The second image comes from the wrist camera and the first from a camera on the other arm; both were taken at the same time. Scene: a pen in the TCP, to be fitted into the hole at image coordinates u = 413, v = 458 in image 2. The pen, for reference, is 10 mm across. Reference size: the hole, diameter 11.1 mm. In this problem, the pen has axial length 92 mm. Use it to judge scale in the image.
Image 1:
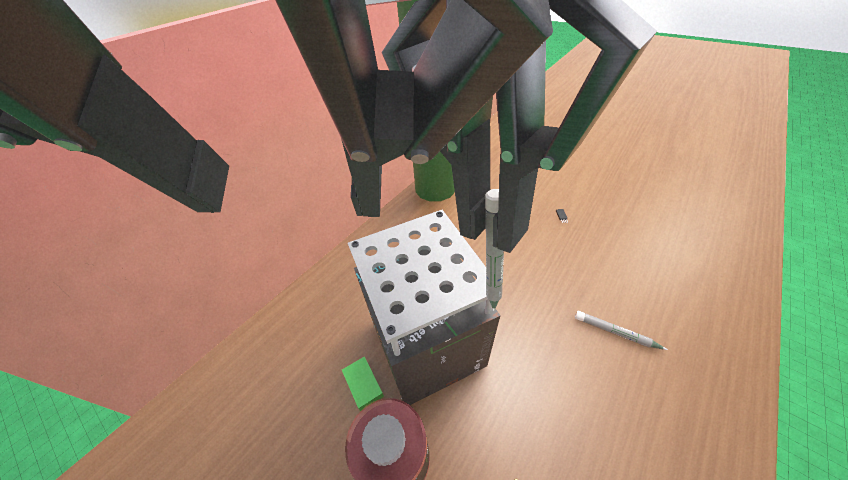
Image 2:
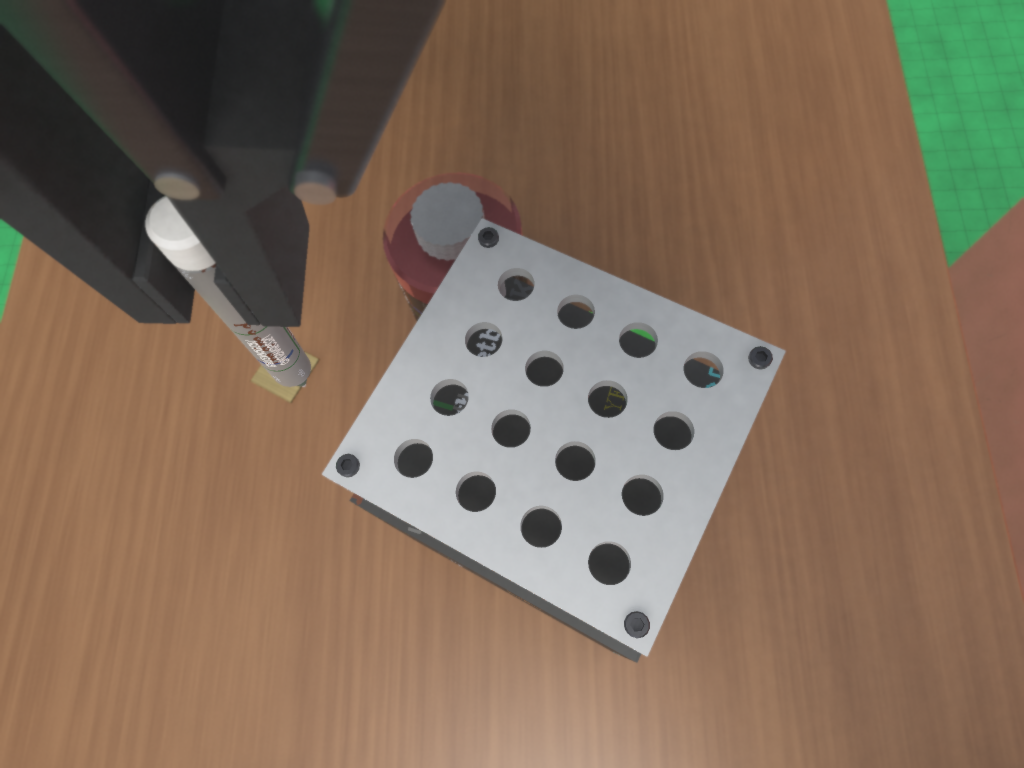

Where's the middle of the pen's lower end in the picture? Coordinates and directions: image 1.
[493, 310]
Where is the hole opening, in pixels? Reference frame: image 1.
[469, 276]
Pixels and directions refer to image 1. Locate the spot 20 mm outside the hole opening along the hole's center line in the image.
[471, 260]
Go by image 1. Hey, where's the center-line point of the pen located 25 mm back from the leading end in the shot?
[494, 285]
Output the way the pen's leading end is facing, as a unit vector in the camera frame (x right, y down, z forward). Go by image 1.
[0.14, 0.76, 0.64]
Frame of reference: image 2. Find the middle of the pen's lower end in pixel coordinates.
[304, 385]
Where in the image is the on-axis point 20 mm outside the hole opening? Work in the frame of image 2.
[397, 439]
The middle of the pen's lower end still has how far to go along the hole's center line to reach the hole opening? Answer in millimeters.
8.0 mm
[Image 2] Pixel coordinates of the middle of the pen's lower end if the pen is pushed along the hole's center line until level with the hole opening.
[313, 394]
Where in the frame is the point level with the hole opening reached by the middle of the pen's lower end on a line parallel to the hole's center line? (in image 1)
[492, 316]
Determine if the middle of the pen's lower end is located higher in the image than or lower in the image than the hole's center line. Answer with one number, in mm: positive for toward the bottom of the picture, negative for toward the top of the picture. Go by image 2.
-19.4
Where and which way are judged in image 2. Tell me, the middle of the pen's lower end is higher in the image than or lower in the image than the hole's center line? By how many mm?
19.4 mm higher
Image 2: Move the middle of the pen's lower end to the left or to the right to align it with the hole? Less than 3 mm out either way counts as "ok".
right
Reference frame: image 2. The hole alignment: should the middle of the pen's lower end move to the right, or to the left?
right
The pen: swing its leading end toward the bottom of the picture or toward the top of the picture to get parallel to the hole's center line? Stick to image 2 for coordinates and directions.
down
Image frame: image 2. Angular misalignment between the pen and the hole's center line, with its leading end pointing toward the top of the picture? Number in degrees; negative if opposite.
+3.0
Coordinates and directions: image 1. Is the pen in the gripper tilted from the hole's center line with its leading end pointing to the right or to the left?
right
